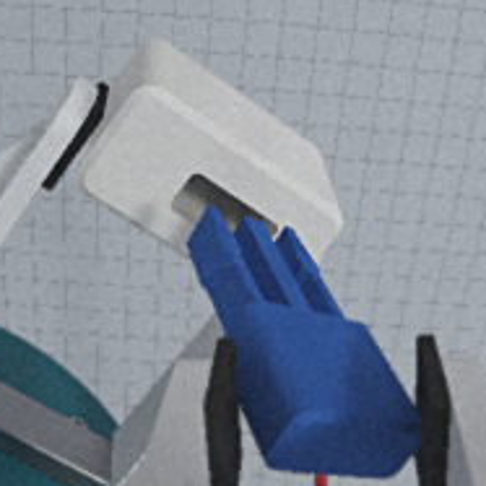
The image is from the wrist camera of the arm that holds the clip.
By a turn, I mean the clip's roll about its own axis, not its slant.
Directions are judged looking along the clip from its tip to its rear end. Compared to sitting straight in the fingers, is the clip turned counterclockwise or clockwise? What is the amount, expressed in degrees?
counterclockwise, 34°
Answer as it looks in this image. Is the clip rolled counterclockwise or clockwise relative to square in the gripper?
clockwise
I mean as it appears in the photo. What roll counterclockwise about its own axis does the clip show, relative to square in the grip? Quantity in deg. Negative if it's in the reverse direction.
-34
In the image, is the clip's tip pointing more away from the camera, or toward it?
away
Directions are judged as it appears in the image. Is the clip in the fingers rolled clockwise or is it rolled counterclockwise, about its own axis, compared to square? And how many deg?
clockwise, 34°
